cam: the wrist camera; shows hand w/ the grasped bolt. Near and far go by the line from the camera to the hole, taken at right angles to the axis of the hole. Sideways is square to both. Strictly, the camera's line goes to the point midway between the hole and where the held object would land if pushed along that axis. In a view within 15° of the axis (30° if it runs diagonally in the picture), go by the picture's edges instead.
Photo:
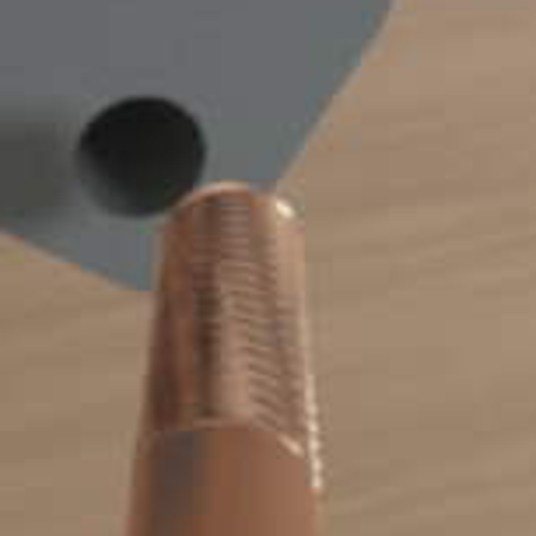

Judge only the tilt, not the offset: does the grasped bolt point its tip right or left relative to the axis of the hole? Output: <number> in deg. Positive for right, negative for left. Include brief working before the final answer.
Tip at (231,244)
50 mm back along its center line: (224,516)
If it were straight, that would be at (375,521)
The difference has a component of 132.9 px left
At about 12.3 px/mm, that's 132.9 / 12.3 = 10.8 mm
Its tail end leans asin(10.8 / 50) = 12° that way, so its tip points right
Answer: 12
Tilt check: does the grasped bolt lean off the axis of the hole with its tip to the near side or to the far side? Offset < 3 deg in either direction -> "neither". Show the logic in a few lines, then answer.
Tip at (231,244)
50 mm back along its center line: (224,516)
If it were straight, that would be at (375,521)
The difference has a component of 59.4 px to the near side
At about 9.51 px/mm, that's 59.4 / 9.51 = 6.2 mm
Its tail end leans asin(6.2 / 50) = 7° that way, so its tip points to the far side
Answer: far side
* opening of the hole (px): (140,158)
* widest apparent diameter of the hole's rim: 135 px
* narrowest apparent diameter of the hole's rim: 119 px
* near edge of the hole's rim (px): (113,103)
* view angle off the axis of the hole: 27 deg
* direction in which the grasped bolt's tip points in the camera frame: [0.00, -0.40, 0.92]
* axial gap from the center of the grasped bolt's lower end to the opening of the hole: 28.9 mm
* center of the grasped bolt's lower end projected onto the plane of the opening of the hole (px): (176,139)
